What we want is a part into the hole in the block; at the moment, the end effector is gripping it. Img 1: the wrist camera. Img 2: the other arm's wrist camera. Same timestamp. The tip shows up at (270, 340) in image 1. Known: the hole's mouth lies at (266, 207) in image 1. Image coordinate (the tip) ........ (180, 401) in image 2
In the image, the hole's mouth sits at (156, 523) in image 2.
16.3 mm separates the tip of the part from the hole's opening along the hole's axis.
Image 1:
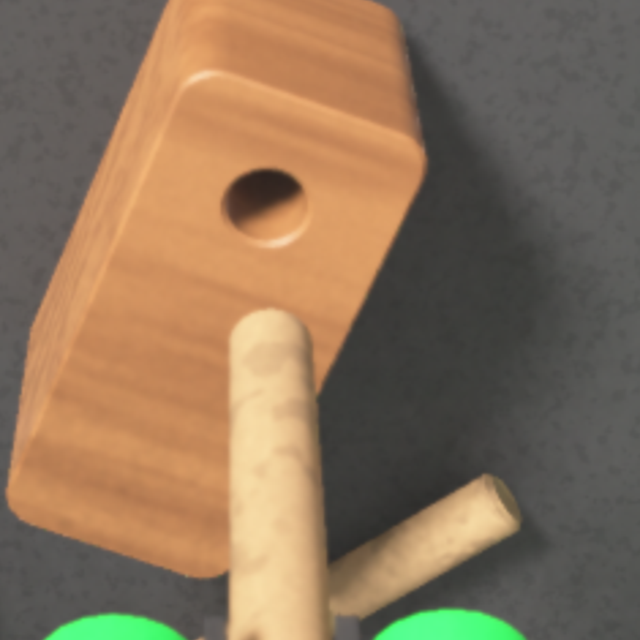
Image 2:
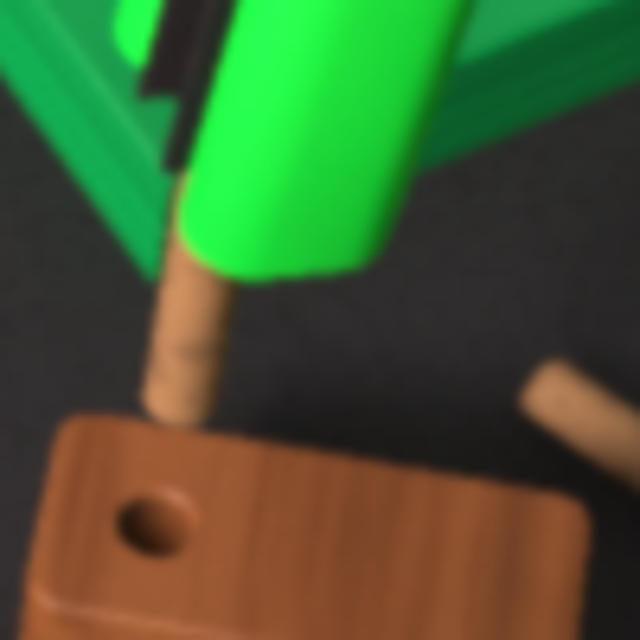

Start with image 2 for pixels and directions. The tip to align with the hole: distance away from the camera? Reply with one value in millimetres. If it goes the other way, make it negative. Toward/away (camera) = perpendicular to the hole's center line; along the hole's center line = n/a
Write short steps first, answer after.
Image 2: tip at (180, 401), hole at (156, 523)
Image 1: tip at (270, 340), hole at (266, 207)
Let g be the gap along the axis, d the offset away from image 2's camera, and s the offset to the right in image 2
s ≈ 0.2 mm
In image 2 it looks 9.2 mm out along the axis: 0.56 g + 0.83 d = 9.2
In image 1 it looks 0.0 mm across the axis (right is positive): 0.92 d - 0.38 s = 0.0
Solving: g = 16.3 mm, d = 0.1 mm
Answer: -0.1
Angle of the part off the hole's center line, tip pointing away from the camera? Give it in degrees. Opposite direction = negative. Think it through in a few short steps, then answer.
If it were straight, the part would be seen about 36° from end-on
It's seen about 36° from end-on
Its tail end leans 36 - 36 = 0°
Answer: 0
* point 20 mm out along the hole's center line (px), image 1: (272, 370)
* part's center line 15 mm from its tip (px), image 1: (276, 486)
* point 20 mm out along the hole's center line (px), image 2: (182, 372)
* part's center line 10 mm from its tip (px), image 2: (194, 320)
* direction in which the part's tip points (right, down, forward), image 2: [0.02, 0.53, 0.85]
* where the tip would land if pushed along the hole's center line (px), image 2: (159, 523)
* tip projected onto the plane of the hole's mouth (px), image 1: (266, 210)
